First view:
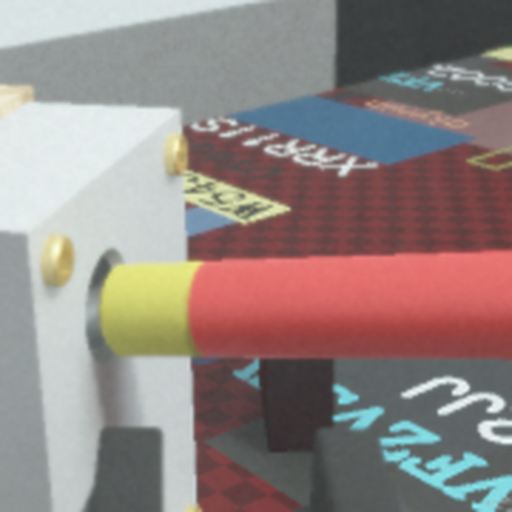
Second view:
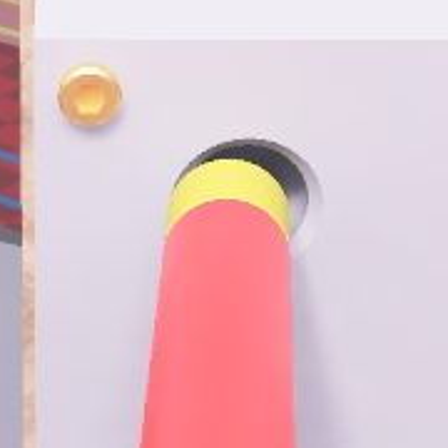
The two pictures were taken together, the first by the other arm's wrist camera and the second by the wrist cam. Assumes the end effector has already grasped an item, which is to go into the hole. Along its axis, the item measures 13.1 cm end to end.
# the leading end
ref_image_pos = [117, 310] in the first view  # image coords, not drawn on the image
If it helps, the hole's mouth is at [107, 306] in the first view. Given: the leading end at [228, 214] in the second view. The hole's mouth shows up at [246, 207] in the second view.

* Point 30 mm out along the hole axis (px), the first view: [328, 328]
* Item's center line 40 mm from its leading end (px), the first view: [418, 306]
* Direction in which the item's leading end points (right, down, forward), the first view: [-0.89, 0.03, 0.45]
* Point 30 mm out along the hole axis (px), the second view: [265, 362]
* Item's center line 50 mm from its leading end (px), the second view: [219, 418]
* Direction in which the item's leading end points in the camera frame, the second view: [0.09, -0.40, 0.91]
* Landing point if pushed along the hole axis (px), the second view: [227, 204]
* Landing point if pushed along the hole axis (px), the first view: [102, 309]
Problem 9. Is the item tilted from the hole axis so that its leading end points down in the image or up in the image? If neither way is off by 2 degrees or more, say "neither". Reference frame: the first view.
Down
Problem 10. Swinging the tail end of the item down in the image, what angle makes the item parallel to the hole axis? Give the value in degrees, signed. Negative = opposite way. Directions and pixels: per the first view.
5.9
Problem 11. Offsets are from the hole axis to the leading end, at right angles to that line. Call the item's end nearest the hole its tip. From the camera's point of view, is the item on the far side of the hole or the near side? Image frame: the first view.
The near side
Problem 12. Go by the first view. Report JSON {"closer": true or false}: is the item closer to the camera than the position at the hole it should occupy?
{"closer": true}
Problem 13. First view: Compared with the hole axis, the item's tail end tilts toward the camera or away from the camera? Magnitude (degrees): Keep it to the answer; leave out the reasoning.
Toward, 7.4 degrees
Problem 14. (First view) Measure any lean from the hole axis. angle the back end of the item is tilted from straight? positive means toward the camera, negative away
+7.4°
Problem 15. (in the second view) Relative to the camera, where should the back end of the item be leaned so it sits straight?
Away from the camera
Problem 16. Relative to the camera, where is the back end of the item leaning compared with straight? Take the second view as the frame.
Toward the camera
